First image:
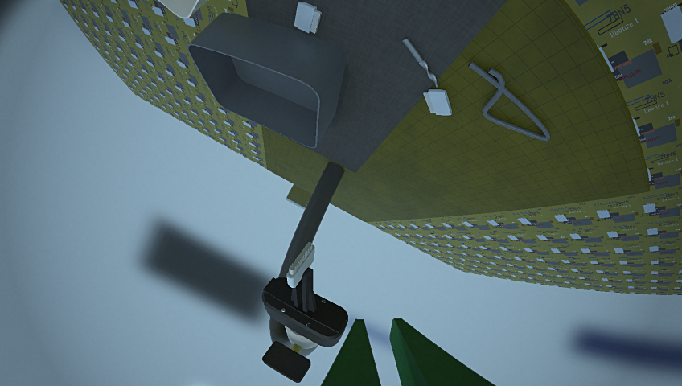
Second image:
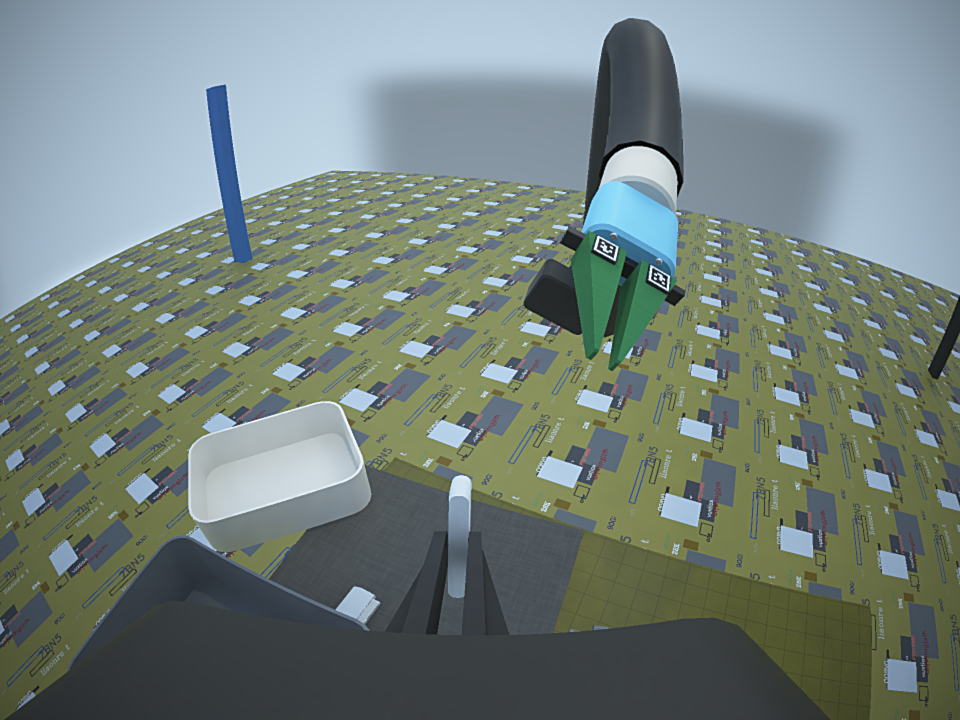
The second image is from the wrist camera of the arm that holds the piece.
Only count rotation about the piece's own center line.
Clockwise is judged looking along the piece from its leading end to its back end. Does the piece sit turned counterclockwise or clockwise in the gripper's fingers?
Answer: counterclockwise
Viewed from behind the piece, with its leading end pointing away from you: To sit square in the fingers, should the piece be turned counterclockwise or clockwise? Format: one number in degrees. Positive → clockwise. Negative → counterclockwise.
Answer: -2
